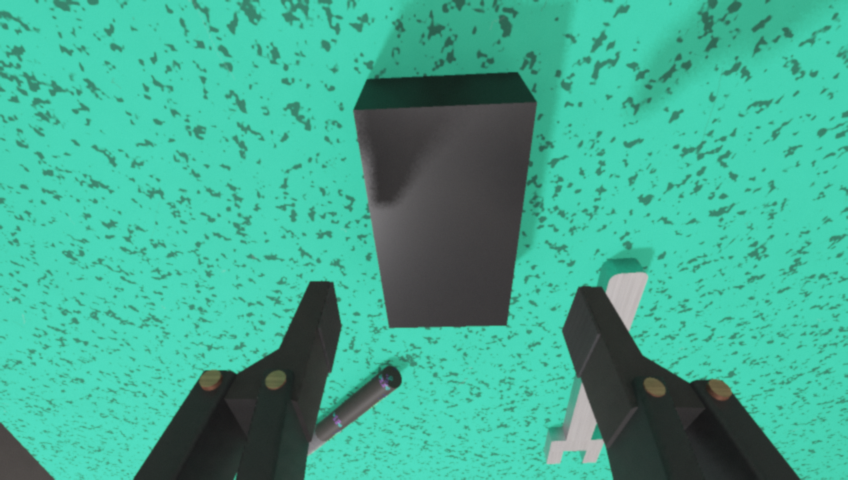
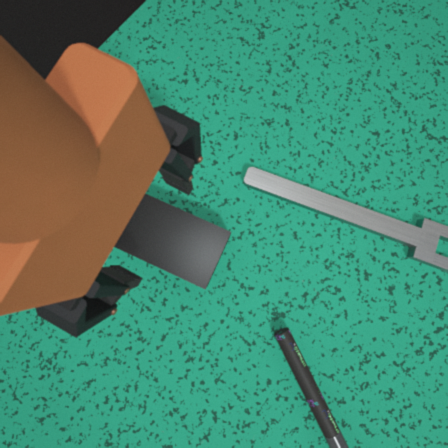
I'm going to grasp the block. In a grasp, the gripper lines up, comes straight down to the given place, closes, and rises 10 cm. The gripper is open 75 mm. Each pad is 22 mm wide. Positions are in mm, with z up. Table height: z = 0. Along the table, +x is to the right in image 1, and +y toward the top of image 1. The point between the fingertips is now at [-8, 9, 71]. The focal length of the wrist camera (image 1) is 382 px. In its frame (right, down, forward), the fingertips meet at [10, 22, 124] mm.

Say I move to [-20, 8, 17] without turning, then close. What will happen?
A finger hits the block on the way in.
